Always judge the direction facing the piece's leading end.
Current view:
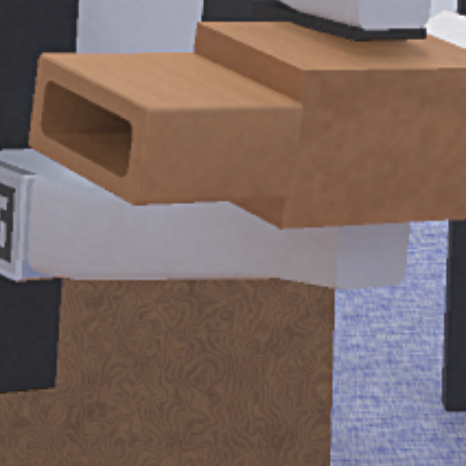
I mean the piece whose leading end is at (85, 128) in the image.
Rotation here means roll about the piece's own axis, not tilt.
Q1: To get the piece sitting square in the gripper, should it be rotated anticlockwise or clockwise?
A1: anticlockwise
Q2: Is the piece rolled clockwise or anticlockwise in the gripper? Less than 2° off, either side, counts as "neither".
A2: clockwise
